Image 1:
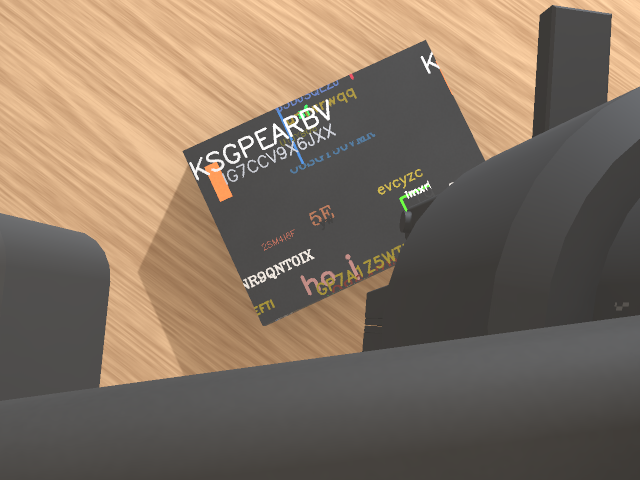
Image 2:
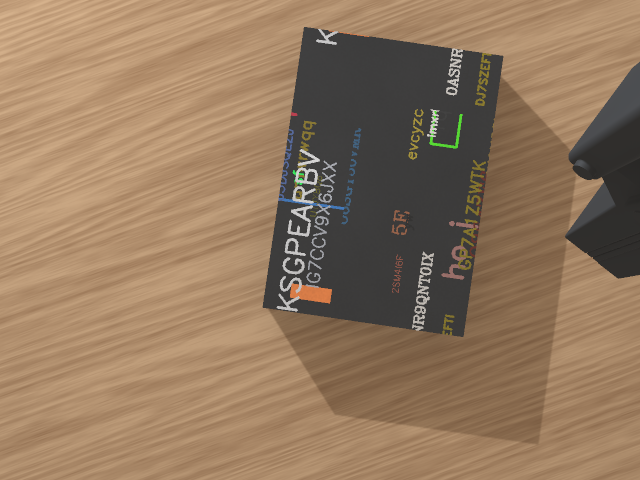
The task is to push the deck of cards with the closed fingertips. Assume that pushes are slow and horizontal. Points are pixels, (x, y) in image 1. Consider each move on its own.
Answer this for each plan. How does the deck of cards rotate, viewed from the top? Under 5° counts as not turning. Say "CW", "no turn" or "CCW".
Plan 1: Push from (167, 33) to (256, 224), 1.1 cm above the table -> CCW
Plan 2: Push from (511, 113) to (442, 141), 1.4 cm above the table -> no turn
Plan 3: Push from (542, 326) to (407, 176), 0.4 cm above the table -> CCW
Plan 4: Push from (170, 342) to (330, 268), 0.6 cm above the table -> CCW
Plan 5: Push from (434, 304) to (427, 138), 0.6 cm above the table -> CCW
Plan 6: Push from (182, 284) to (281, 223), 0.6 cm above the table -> no turn
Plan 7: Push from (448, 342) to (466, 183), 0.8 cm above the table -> CCW
